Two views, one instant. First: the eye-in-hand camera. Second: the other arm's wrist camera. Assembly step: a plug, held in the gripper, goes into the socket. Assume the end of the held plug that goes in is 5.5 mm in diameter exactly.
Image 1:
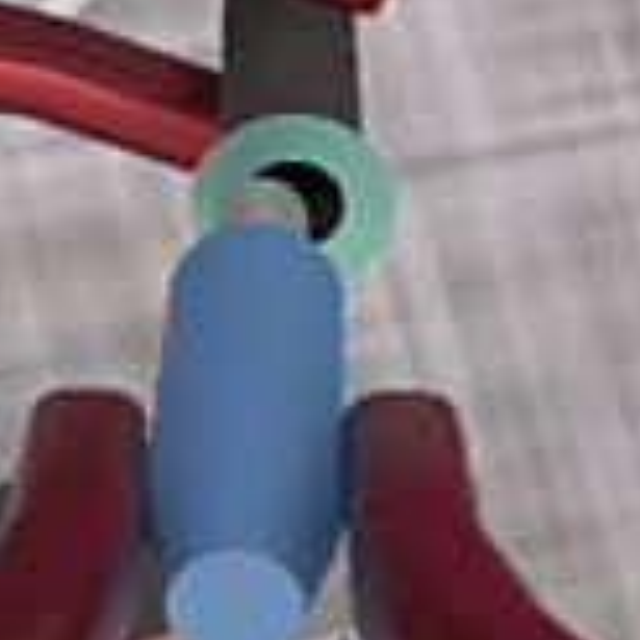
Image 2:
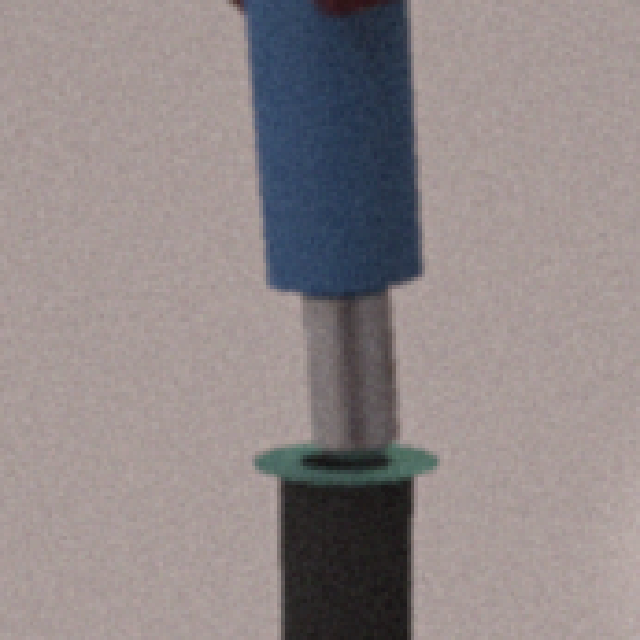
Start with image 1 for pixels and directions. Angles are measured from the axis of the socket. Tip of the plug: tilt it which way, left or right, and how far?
2° to the left
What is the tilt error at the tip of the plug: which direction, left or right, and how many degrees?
Right, 2°
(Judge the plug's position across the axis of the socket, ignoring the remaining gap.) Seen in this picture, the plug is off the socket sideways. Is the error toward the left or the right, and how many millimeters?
Toward the left, 1.8 mm
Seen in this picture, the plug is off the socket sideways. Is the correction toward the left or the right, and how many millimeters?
Toward the right, 1.8 mm
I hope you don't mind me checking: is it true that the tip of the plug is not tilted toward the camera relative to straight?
Yes
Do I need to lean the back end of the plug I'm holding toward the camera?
No.
